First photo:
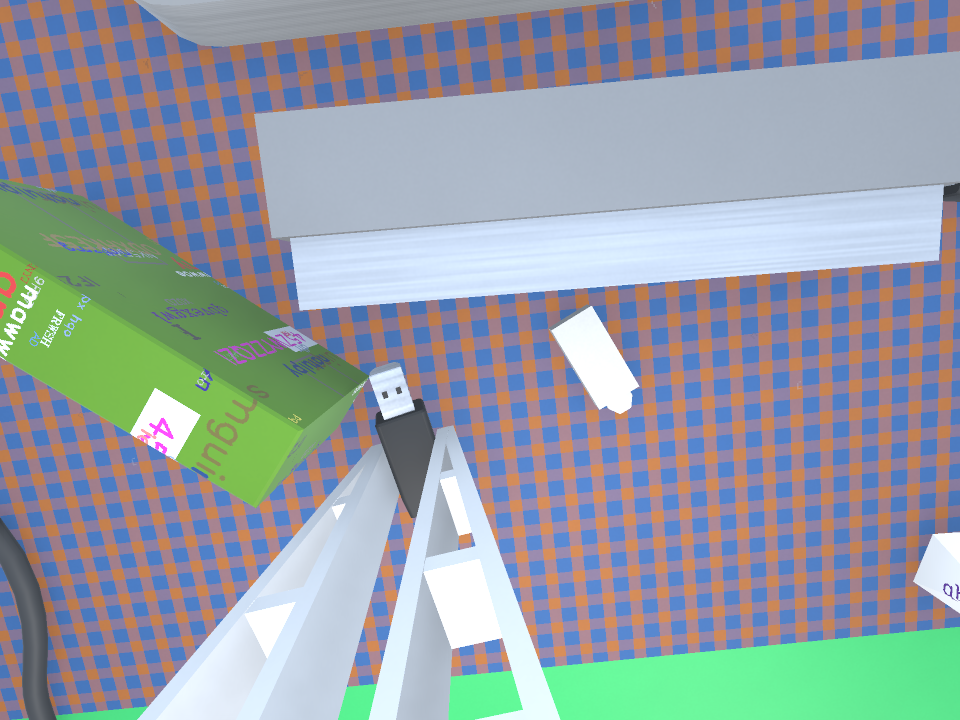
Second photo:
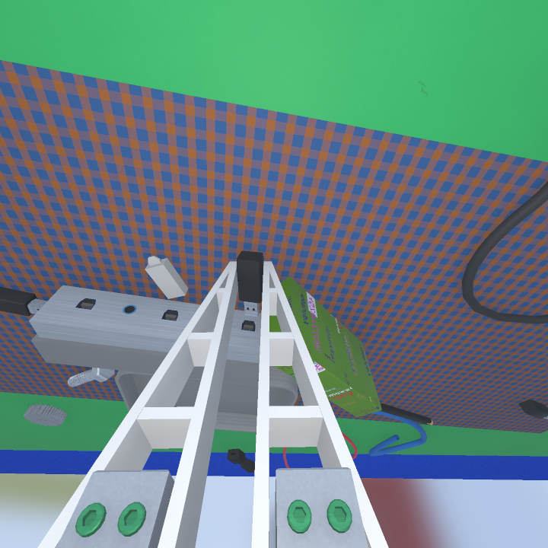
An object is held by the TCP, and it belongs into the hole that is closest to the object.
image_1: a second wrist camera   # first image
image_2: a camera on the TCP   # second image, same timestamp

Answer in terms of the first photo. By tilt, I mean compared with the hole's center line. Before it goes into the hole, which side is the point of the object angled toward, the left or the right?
It's angled toward the left.
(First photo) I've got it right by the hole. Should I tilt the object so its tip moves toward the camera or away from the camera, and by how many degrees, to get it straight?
Tip away from the camera, 4.6°
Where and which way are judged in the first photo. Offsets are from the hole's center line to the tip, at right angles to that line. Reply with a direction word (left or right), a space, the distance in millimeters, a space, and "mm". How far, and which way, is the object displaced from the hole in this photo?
left 1.0 mm
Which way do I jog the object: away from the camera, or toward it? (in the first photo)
away
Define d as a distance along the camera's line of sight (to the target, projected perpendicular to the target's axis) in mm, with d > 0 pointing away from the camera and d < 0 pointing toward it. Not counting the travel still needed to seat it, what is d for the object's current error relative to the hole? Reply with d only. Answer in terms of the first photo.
-2.2
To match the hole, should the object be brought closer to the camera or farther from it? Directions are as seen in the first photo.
Farther
